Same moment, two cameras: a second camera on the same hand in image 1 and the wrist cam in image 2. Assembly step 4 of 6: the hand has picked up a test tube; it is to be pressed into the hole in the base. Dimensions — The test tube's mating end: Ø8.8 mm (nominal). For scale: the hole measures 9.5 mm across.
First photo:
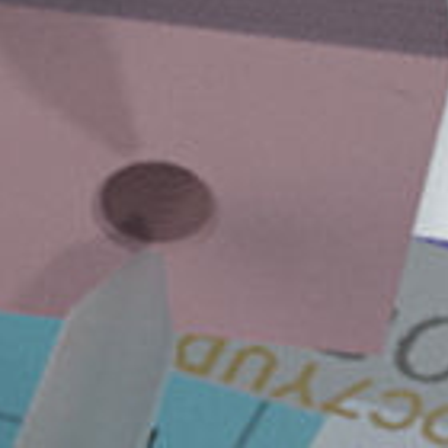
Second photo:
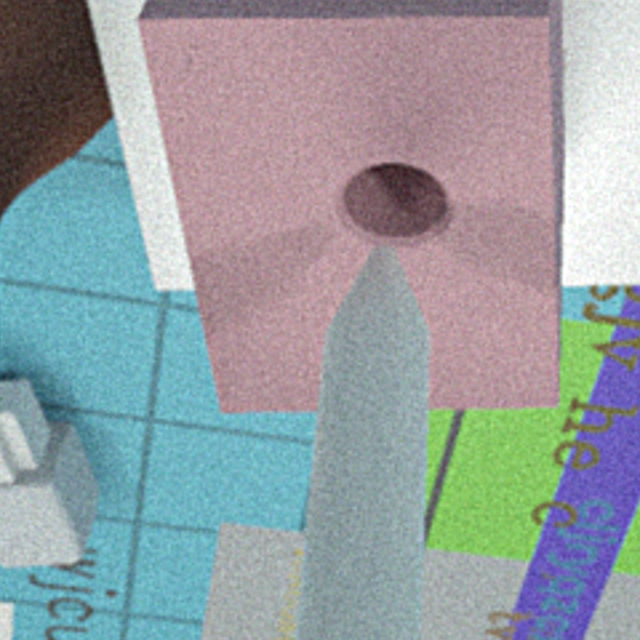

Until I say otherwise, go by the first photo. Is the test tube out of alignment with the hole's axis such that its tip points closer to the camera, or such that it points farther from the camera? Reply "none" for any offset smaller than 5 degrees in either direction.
none
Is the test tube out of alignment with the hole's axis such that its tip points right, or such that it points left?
right
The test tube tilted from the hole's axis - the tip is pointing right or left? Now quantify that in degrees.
12 degrees right
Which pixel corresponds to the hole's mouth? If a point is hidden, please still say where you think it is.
(155, 209)
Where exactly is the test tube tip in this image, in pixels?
(150, 256)
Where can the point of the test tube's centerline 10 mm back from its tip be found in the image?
(111, 361)
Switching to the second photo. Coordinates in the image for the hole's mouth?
(394, 206)
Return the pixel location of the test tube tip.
(383, 251)
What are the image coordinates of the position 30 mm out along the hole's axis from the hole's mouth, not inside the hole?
(339, 516)
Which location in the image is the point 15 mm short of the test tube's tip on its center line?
(372, 422)
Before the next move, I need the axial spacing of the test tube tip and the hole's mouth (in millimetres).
5.3
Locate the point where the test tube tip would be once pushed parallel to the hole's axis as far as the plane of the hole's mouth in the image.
(391, 206)
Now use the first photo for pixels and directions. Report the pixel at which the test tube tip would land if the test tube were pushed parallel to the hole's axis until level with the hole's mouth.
(155, 206)
